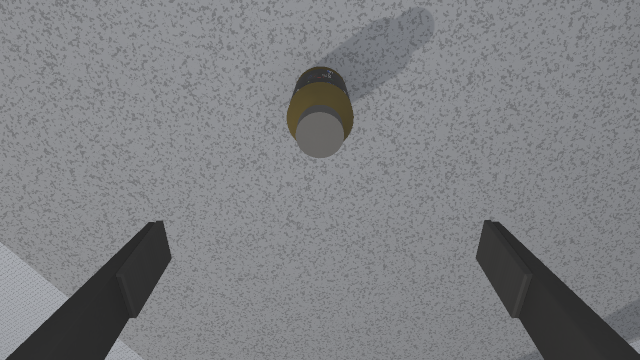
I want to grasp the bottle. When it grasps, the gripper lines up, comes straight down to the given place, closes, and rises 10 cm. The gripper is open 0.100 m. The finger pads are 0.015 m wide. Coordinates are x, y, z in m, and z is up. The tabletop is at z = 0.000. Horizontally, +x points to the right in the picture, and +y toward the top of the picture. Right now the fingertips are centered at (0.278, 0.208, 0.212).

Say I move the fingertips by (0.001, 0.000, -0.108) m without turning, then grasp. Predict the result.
It's held firmly, and lifts cleanly.

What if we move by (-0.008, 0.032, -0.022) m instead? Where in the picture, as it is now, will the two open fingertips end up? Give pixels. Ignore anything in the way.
(152, 123) and (447, 122)

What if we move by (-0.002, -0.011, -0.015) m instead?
(184, 239) and (452, 239)

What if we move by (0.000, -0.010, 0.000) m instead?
(173, 263) and (473, 263)

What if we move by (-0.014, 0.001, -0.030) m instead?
(161, 192) and (413, 192)

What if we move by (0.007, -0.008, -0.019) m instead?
(209, 227) and (473, 227)

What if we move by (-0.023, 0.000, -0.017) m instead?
(122, 211) and (396, 210)

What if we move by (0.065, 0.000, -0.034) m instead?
(359, 190) and (606, 189)
